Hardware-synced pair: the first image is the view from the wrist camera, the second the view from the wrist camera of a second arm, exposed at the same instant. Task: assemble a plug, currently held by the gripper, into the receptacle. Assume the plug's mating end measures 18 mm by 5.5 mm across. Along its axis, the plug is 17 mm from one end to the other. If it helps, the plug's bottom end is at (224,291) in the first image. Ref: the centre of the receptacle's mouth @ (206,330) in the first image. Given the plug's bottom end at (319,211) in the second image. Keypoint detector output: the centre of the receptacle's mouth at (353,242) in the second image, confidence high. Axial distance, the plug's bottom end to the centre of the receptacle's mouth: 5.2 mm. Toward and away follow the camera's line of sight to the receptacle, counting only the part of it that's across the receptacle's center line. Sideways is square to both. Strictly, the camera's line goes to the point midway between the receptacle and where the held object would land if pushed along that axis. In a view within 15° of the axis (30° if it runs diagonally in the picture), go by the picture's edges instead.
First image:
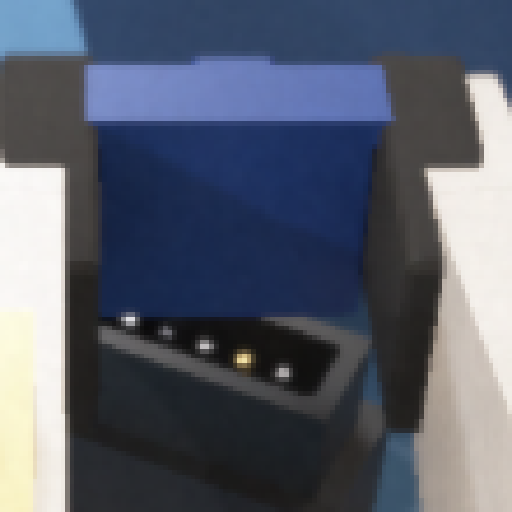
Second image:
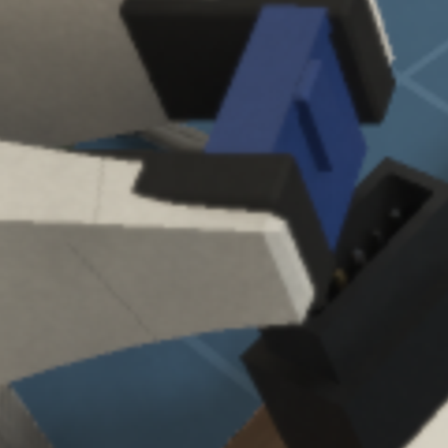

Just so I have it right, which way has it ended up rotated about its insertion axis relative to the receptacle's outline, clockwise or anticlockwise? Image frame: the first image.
Anticlockwise

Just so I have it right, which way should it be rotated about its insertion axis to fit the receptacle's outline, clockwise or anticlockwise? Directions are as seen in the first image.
Clockwise

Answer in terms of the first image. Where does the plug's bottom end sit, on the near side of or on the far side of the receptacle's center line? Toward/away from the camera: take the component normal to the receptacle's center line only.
near side

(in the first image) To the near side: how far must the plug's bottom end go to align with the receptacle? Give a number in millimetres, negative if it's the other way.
-1.6

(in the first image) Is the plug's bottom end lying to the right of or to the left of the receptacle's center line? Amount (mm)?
1.0 mm right

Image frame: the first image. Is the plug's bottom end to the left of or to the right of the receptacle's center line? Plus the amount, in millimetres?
1.0 mm right

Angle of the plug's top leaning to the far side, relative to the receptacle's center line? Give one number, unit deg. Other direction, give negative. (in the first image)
0
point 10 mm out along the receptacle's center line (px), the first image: (218,221)
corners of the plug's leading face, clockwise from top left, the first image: (93,265), (350,265), (358,318), (94,318)
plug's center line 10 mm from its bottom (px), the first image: (232,178)
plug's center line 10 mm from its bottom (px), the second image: (289,135)
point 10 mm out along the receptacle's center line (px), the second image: (325,171)
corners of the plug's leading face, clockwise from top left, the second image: (315,146), (369,147), (324,281), (266,280)
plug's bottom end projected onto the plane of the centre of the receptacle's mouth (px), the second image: (334,247)
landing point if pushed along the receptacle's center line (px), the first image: (218,347)
